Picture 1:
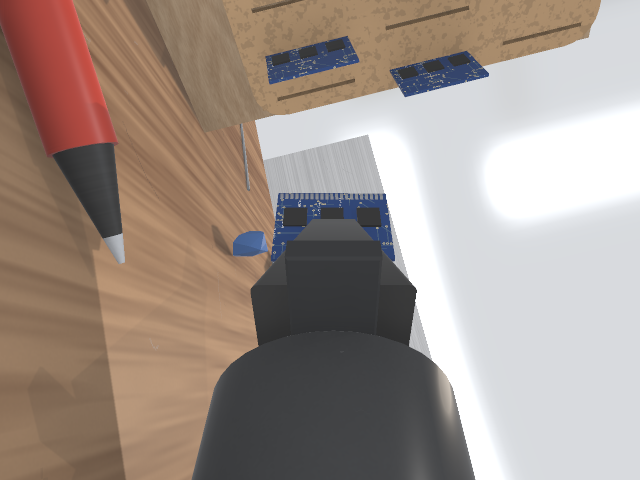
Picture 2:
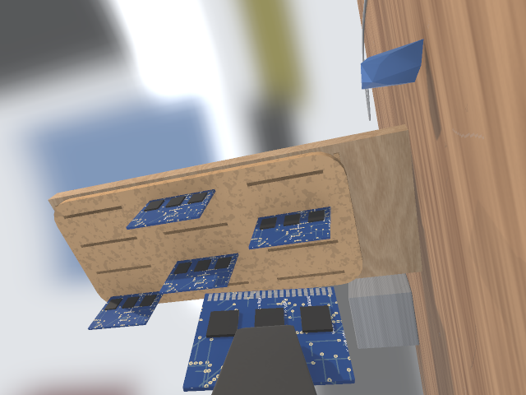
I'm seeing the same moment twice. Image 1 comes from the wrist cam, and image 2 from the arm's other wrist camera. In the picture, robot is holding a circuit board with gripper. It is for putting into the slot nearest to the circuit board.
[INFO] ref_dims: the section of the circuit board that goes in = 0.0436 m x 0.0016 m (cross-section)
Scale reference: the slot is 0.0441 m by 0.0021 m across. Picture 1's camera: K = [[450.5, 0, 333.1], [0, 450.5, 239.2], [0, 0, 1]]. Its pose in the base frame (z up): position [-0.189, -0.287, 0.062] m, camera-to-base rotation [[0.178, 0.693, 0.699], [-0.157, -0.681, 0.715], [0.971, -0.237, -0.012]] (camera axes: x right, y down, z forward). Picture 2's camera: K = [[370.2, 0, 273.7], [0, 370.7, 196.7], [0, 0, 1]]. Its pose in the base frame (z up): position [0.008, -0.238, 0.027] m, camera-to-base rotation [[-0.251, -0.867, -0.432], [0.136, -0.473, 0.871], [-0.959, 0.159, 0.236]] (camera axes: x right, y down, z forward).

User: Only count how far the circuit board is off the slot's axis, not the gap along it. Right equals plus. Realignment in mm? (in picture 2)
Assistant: -5.0 mm
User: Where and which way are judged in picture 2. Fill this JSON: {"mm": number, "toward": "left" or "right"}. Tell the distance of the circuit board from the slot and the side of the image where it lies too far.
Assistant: {"mm": 5.0, "toward": "right"}
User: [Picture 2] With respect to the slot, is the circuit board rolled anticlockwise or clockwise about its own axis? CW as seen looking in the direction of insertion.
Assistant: clockwise
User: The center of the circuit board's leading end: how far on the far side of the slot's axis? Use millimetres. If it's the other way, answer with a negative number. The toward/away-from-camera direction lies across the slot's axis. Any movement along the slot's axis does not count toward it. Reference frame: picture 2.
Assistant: -2.6
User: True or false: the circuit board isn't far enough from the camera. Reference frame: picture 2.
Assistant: True
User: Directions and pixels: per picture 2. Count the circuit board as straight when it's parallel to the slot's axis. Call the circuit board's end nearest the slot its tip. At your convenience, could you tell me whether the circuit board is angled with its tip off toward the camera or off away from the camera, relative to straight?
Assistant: Away
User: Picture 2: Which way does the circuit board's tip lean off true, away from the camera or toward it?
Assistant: Away
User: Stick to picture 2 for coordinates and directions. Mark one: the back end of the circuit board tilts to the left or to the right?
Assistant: right
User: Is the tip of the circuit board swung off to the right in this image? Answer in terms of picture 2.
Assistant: No.
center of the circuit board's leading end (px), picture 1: [332, 194]
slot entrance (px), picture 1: [316, 89]
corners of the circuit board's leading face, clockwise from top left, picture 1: [279, 192], [385, 193], [384, 196], [279, 195]
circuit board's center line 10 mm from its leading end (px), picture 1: [332, 210]
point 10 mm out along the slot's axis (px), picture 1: [318, 98]
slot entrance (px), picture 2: [284, 178]
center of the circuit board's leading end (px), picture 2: [269, 291]
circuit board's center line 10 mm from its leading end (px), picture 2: [269, 312]
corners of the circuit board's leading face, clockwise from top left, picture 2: [206, 293], [332, 286], [332, 290], [206, 296]
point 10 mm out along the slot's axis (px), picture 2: [281, 186]
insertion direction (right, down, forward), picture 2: [0.14, -0.47, 0.87]
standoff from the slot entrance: 92.4 mm
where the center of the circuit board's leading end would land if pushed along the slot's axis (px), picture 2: [293, 176]
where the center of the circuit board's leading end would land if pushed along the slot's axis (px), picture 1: [306, 92]
